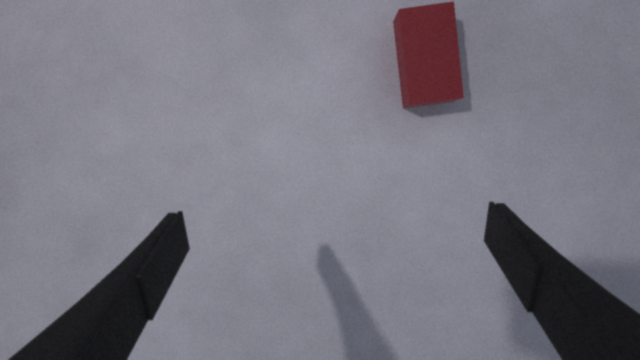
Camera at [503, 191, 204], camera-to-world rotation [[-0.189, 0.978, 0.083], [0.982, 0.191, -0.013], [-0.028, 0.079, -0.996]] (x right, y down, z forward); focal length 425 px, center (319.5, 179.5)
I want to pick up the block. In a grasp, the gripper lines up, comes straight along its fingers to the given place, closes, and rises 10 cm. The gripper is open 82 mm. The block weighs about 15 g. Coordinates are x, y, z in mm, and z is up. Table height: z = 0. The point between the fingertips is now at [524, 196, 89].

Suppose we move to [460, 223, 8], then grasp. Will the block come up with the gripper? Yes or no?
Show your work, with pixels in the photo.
Open fingertips: [330, 69] and [513, 61]
Their height above the table: 8 mm
Way in: clear.
The fingers overlap it by 13 mm from their tips.
Width at the pads: 23 mm
Once gripped, the pads press on it head-on.
Weight: about 15 g
Center of mass: [426, 58]
The pads can hold that.
Answer: Yes

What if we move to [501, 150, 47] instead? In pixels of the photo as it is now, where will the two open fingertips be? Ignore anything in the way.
[116, 124] and [337, 116]

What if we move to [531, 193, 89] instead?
[175, 251] and [472, 243]

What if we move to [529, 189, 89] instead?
[161, 243] and [458, 235]

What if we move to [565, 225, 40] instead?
[283, 320] and [491, 316]

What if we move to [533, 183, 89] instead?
[136, 251] and [432, 243]

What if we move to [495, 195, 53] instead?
[232, 131] and [465, 123]

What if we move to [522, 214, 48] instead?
[274, 213] and [498, 207]
